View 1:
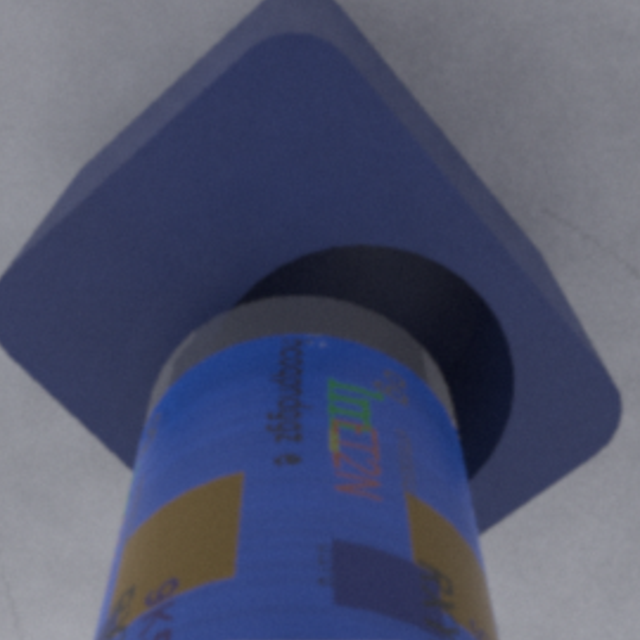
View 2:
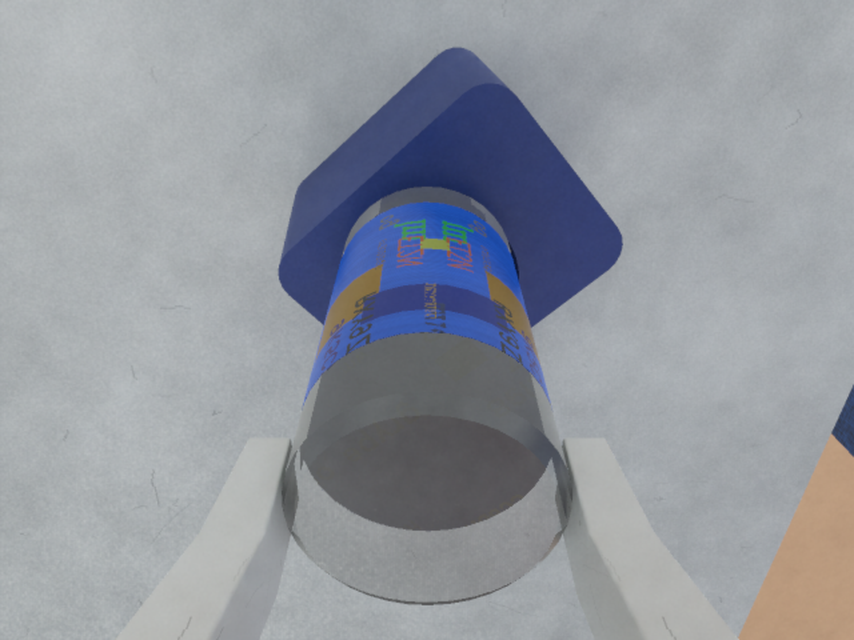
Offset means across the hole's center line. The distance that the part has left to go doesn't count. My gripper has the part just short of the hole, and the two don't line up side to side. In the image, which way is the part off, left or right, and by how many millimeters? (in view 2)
Left, 1.4 mm
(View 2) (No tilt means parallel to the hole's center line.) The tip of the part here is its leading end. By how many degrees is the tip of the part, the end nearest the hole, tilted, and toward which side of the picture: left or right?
5° to the right
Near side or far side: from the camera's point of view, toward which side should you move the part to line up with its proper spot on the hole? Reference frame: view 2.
Far side
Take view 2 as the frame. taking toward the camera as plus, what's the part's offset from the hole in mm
+8.2 mm
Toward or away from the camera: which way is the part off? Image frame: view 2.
Toward the camera
